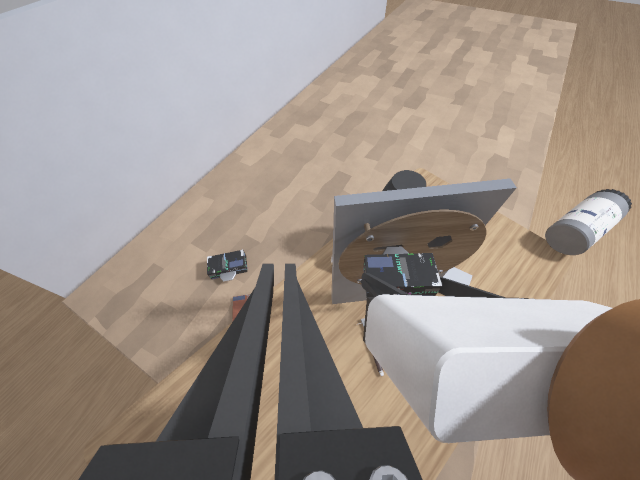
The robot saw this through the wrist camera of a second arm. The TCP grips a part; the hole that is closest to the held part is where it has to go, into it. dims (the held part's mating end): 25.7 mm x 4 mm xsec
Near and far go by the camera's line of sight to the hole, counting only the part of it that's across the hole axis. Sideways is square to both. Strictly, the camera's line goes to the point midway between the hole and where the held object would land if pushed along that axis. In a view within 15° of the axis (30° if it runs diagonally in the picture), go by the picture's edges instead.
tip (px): [394, 247]
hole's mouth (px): [388, 248]
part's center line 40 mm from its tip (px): [401, 286]
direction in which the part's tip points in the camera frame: [0.01, -0.80, 0.60]
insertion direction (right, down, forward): [-0.11, -0.83, 0.54]
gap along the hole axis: 2.0 mm
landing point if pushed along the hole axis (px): [393, 245]
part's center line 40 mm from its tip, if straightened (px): [406, 287]

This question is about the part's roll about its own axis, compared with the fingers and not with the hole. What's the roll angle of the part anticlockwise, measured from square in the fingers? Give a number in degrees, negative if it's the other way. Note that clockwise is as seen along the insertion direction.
14

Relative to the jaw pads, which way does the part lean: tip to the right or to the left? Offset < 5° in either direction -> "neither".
neither

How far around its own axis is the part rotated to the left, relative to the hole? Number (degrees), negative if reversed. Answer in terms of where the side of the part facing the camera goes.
2

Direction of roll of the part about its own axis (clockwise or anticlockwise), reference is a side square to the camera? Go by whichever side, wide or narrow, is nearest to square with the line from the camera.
clockwise

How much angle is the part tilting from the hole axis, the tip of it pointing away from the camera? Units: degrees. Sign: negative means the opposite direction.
6

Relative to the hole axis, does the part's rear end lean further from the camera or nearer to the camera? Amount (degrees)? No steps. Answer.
nearer, 6°

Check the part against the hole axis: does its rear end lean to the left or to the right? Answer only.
left

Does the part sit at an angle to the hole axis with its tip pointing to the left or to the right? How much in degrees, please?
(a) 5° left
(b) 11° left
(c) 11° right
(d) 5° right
d
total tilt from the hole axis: 8°
